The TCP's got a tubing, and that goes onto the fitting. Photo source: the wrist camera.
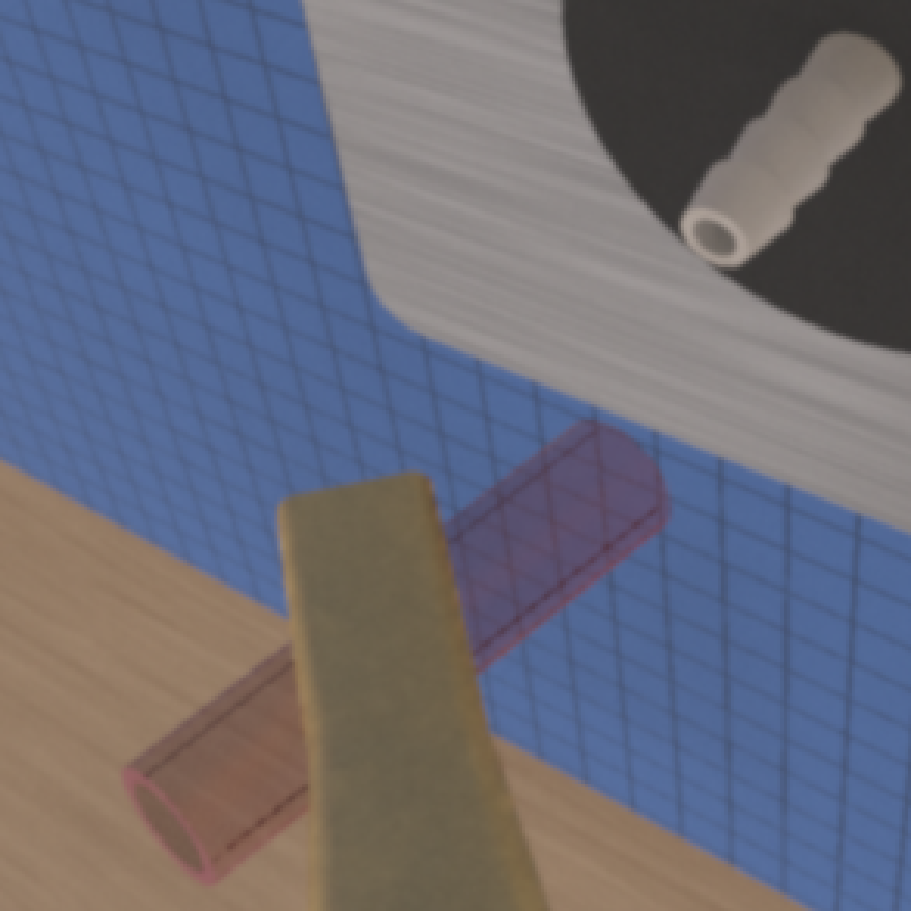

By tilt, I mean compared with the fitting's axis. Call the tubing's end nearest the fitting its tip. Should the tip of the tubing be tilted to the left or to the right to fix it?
The tip should be tilted to the left.
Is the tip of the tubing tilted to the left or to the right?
The tip is tilted to the right.
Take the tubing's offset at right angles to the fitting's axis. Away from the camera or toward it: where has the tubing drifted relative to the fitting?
Away from it
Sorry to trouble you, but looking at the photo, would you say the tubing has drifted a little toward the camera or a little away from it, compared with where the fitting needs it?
away
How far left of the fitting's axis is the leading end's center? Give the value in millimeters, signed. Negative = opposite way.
-6.5
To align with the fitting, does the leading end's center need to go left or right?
Left
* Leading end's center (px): (621, 473)
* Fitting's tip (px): (714, 237)
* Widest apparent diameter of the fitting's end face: 75 px
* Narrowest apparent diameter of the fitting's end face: 46 px
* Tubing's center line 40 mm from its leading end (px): (259, 755)
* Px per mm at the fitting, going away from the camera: 7.6
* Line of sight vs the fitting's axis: 53°
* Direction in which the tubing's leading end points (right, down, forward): [0.79, -0.55, 0.29]
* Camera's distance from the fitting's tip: 17.5 cm
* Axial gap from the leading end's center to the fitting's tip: 17.9 mm
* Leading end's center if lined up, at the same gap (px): (593, 380)
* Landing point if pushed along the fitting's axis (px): (736, 333)
